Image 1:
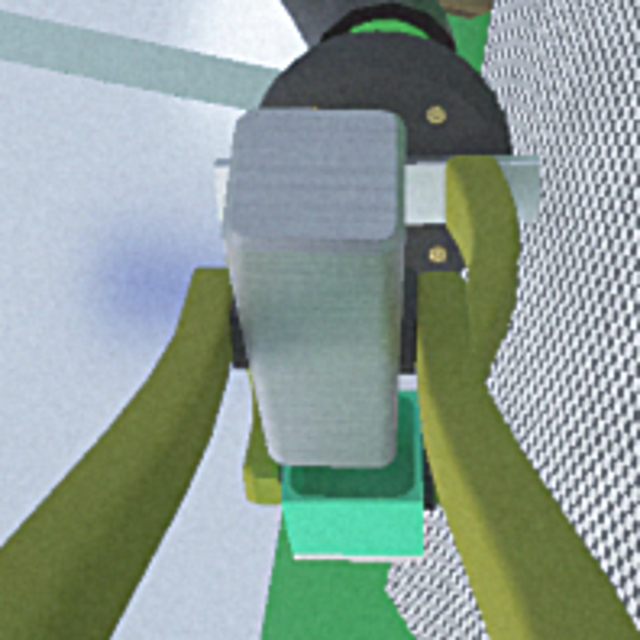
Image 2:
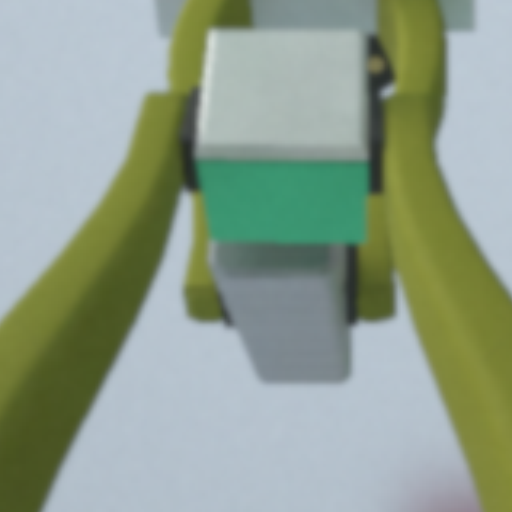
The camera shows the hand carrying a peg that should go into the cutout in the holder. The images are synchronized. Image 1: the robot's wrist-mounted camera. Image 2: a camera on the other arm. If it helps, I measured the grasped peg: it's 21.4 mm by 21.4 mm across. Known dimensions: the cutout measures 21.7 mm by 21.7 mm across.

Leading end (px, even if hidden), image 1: (333, 411)
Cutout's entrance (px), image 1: (353, 444)
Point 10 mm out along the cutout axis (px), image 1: (350, 414)
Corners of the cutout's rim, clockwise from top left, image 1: (296, 394), (414, 394), (415, 497), (288, 496)
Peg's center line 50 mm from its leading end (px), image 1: (322, 260)
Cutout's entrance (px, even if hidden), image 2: (290, 180)
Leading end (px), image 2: (273, 215)
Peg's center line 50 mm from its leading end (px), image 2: (297, 312)
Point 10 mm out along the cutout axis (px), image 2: (292, 214)
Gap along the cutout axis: 8 mm
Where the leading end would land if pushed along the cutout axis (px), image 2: (271, 189)
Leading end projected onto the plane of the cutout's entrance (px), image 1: (336, 435)
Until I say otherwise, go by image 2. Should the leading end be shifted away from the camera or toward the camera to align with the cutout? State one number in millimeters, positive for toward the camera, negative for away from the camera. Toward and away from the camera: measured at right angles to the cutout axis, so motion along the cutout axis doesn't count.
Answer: -2
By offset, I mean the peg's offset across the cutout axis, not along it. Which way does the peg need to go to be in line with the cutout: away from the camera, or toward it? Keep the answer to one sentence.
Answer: It needs to go away from the camera.
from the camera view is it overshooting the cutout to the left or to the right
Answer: to the left
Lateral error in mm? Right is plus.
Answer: -3 mm
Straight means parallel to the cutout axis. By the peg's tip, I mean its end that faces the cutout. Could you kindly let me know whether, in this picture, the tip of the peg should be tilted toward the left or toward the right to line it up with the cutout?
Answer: The tip should be tilted toward the right.
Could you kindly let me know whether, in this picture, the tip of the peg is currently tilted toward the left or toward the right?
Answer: The tip is tilted toward the left.
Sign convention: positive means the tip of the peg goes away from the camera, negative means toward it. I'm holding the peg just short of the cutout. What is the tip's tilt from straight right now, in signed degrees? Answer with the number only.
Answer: -9
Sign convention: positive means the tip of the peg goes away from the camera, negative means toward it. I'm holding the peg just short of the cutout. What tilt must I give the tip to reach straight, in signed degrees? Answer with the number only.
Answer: 9
